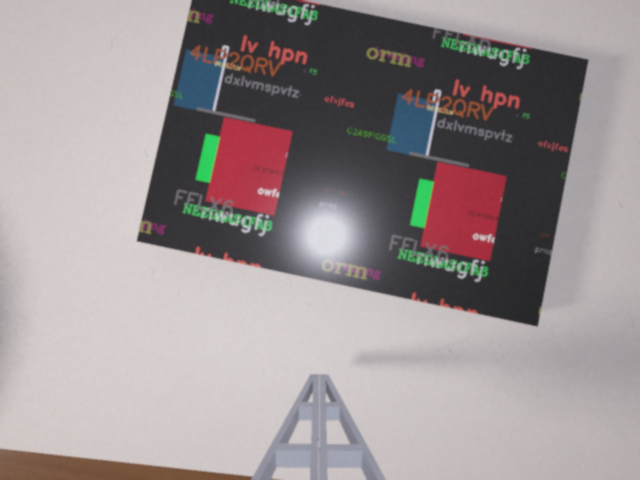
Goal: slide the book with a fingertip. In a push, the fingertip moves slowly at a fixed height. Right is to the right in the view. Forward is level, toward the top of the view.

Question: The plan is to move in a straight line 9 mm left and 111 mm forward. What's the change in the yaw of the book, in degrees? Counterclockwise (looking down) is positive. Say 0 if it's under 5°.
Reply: -25

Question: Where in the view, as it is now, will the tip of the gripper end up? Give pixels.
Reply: (300, 139)

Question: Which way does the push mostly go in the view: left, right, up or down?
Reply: up

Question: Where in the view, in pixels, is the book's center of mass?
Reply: (361, 156)

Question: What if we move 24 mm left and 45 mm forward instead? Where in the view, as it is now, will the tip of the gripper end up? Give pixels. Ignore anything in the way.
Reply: (267, 280)

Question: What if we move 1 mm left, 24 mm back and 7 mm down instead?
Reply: (317, 424)
